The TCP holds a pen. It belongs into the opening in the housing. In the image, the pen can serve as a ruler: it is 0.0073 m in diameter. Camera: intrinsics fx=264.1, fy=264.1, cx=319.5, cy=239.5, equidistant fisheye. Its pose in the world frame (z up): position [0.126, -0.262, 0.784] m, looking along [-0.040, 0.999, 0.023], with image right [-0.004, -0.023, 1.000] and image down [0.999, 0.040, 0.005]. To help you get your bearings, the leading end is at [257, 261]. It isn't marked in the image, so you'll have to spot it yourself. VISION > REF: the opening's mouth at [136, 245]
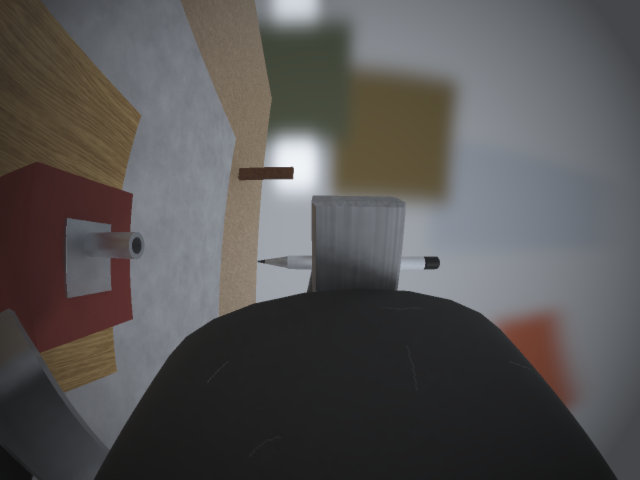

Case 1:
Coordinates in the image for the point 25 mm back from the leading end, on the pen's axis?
[304, 262]

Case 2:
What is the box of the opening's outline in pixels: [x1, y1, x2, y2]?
[131, 237, 141, 254]

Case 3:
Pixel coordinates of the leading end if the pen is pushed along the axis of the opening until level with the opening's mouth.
[135, 257]

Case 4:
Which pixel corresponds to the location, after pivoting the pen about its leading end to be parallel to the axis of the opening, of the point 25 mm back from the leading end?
[304, 261]

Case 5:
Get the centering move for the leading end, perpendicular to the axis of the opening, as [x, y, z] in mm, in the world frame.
[-7.6, 1.0, 0.0]

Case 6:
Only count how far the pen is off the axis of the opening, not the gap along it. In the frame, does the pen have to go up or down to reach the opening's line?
It has to go up in the frame.

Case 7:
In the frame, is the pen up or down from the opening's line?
It's down from the line in the frame.

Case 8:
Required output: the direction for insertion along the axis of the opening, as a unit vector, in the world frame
[0.00, 0.00, -1.00]

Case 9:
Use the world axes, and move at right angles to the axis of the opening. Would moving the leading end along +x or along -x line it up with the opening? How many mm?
-x, 8 mm

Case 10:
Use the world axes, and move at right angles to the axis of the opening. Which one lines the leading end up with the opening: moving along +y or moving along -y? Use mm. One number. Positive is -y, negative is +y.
-1
